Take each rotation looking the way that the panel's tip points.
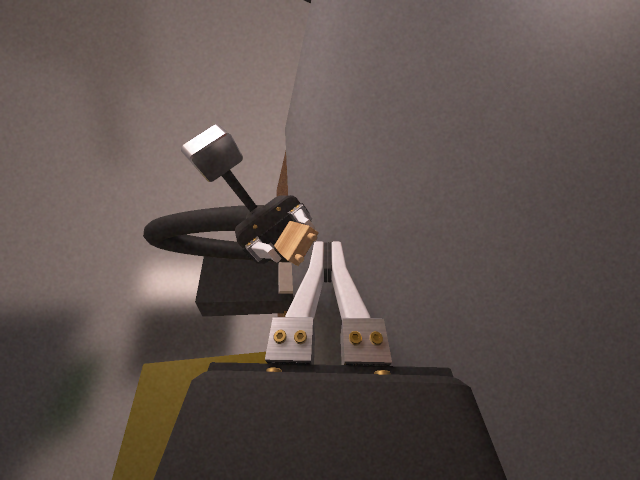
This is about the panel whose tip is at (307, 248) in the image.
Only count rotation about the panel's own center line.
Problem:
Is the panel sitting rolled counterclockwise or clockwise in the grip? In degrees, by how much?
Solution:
20° clockwise
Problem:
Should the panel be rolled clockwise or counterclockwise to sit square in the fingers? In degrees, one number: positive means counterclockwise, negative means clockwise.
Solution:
20
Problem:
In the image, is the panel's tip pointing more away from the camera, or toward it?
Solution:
Toward
